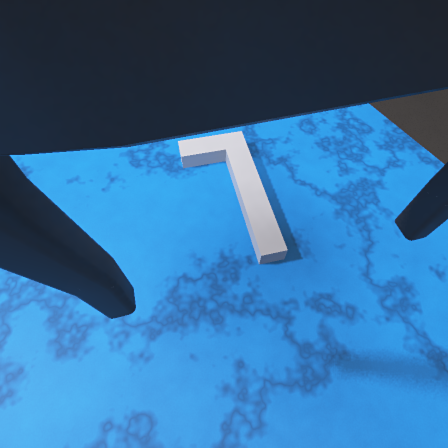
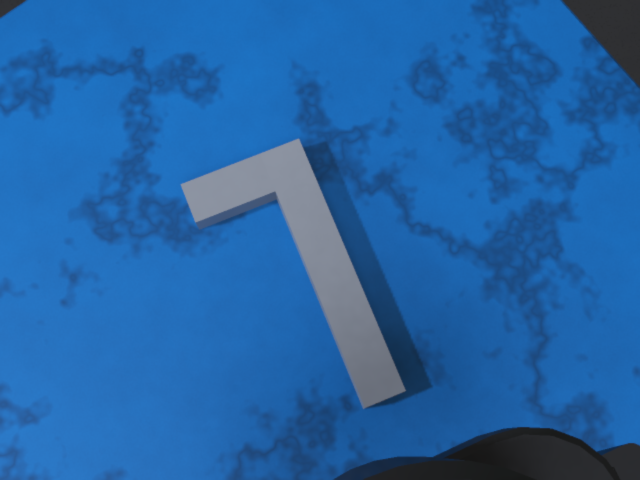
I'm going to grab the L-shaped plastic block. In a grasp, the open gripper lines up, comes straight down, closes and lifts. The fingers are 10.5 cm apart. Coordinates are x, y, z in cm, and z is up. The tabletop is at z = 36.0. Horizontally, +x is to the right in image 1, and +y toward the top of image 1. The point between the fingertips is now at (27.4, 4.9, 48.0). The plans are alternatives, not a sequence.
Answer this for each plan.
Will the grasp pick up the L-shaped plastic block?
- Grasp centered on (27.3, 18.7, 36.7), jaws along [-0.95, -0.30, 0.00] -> Yes
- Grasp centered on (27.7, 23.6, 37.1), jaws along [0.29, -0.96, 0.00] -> No
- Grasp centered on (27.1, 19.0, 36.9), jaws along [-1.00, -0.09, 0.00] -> Yes
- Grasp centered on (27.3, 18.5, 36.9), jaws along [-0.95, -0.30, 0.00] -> Yes
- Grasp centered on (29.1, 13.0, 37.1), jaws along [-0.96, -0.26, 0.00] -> Yes
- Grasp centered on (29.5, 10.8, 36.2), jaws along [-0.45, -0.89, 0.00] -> No
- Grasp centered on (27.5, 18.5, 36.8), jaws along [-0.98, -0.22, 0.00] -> Yes
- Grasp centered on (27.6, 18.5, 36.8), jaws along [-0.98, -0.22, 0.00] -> Yes
